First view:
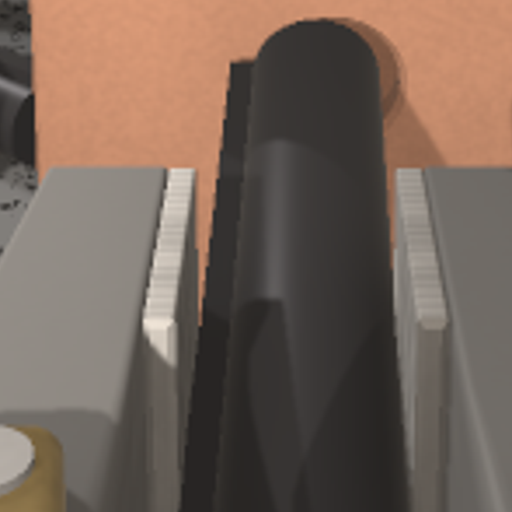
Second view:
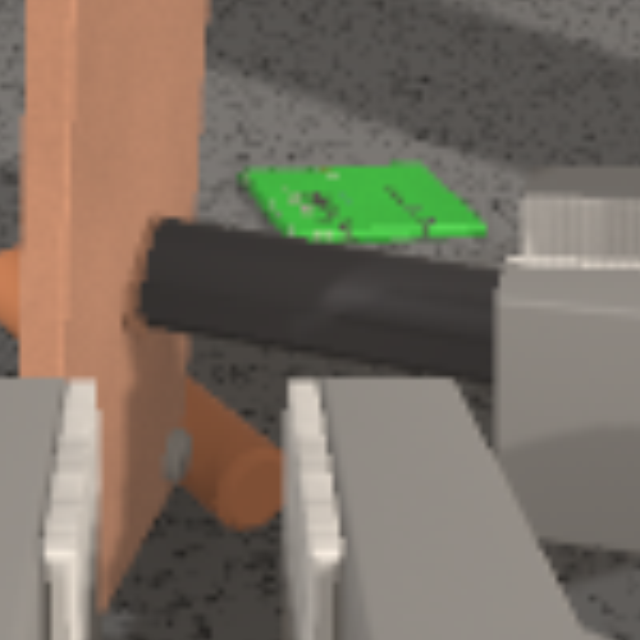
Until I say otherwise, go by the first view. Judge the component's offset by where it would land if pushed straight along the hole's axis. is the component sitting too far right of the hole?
no
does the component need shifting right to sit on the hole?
yes
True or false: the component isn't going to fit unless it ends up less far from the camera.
False
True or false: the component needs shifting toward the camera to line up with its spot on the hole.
False
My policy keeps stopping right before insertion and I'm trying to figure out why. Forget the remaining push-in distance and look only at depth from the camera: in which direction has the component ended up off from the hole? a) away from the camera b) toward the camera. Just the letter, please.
b
